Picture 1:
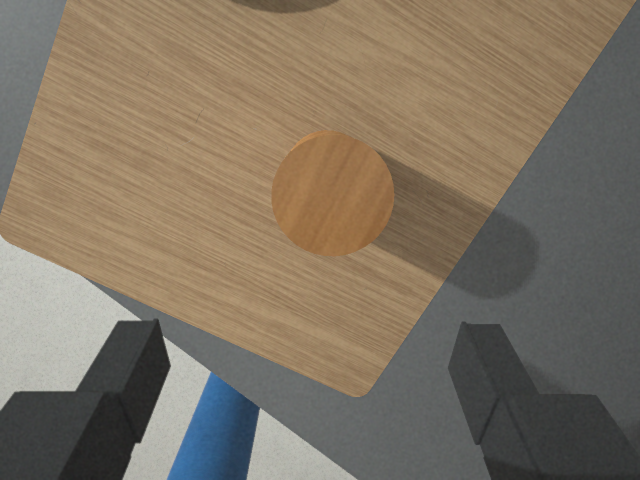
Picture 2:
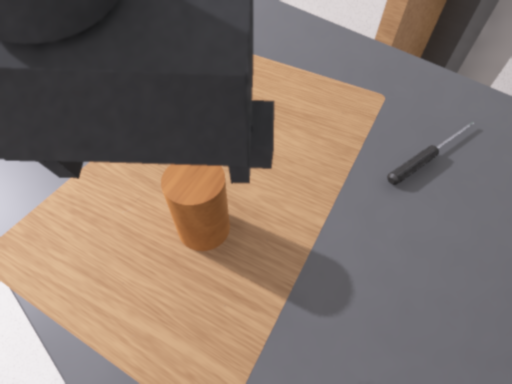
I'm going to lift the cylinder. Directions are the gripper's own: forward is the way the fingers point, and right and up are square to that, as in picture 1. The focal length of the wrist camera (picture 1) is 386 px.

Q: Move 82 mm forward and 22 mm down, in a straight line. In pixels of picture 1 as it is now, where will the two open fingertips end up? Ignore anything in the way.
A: (226, 250) and (396, 253)

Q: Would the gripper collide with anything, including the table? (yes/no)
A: no

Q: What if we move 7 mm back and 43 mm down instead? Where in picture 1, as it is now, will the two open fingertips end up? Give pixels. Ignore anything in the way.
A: (182, 447) and (434, 447)

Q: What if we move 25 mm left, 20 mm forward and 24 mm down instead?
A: (129, 347) and (360, 349)
